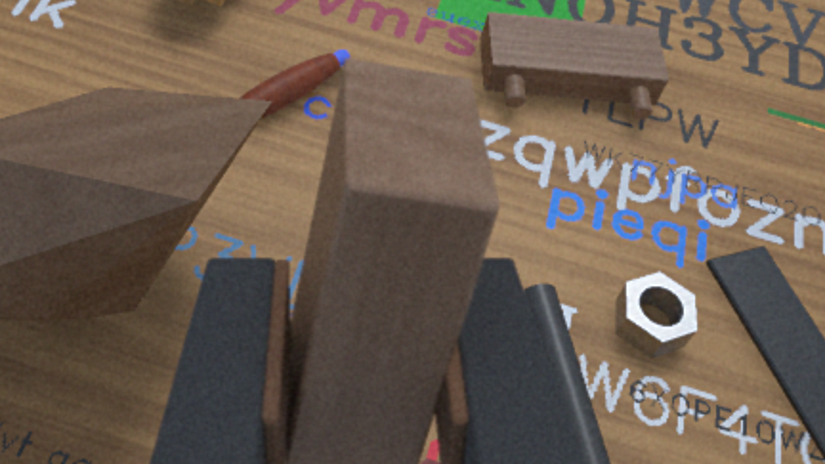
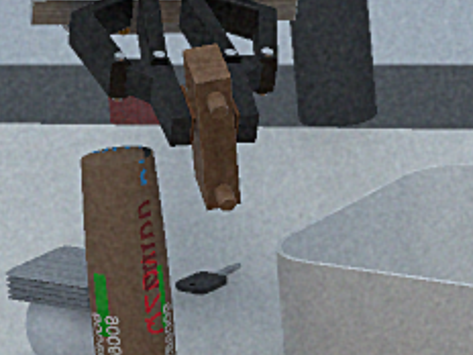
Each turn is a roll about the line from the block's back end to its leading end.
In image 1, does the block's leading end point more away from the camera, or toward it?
away
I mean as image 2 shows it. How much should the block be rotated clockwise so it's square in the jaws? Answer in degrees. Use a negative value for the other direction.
10
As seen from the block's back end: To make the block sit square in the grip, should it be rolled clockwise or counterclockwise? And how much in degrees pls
10° counterclockwise
